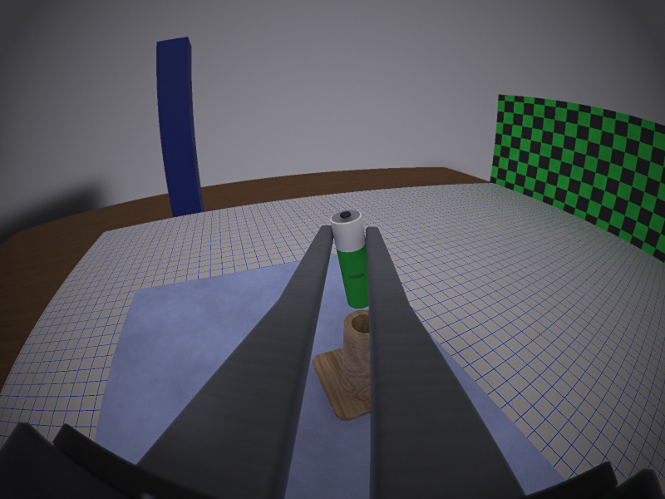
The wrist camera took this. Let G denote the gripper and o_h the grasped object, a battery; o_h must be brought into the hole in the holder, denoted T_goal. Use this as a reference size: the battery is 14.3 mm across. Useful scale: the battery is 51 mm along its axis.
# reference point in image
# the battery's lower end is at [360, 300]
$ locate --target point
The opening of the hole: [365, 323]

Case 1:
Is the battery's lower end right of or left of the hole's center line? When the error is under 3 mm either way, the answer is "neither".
Left
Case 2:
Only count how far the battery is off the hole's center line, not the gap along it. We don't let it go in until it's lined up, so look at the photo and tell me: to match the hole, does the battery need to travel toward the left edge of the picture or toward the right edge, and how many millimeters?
Toward the right edge, 3.8 mm
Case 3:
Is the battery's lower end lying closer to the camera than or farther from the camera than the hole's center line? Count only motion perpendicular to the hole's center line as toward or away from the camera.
Farther
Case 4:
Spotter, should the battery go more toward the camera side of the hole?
Yes
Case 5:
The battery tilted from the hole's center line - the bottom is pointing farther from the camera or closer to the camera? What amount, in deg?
5° farther
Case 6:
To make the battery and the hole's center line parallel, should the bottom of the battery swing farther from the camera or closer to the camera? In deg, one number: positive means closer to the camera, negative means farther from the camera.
5
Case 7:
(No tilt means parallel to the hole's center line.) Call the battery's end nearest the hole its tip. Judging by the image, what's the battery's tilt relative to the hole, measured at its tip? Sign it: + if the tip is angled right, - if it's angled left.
10°
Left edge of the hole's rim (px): [351, 322]
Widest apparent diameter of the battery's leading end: 26 px
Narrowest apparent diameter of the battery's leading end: 17 px
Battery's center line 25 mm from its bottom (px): [353, 262]
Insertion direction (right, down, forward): [0.00, 0.89, 0.45]
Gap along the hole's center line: 11.0 mm
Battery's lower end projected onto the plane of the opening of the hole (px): [359, 315]
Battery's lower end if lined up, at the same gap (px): [367, 307]
